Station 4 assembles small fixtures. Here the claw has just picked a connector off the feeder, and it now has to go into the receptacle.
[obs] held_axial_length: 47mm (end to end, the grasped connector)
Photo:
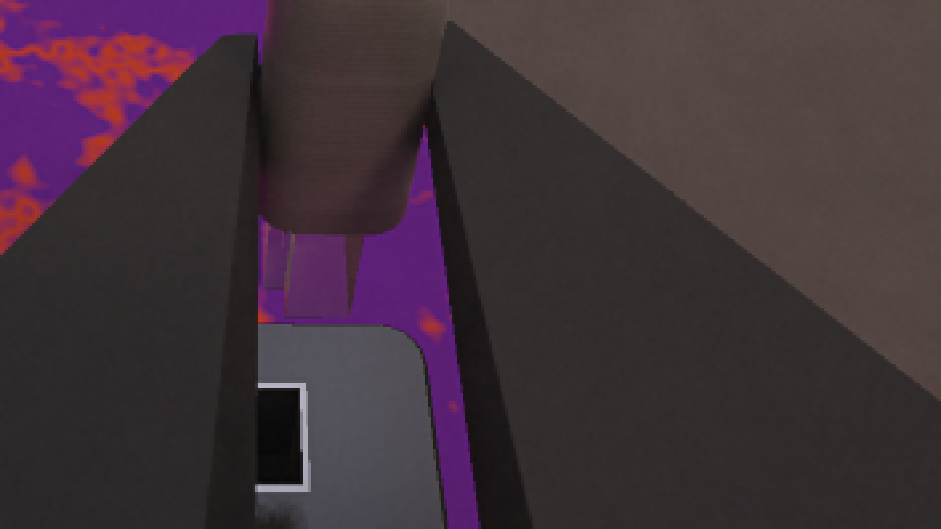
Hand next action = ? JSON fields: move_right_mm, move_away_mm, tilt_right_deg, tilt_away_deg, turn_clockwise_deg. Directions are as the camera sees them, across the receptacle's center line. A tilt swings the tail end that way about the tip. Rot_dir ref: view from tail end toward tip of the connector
{"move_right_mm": -2.2, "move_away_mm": -2.8, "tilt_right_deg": 0, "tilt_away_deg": 0, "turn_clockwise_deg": 0}
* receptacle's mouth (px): (271, 435)
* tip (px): (314, 271)
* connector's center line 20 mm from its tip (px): (333, 139)
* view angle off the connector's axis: 37 degrees
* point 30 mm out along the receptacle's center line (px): (292, 273)
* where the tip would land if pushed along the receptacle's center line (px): (293, 415)
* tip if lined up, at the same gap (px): (290, 290)
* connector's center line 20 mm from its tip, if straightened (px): (334, 139)
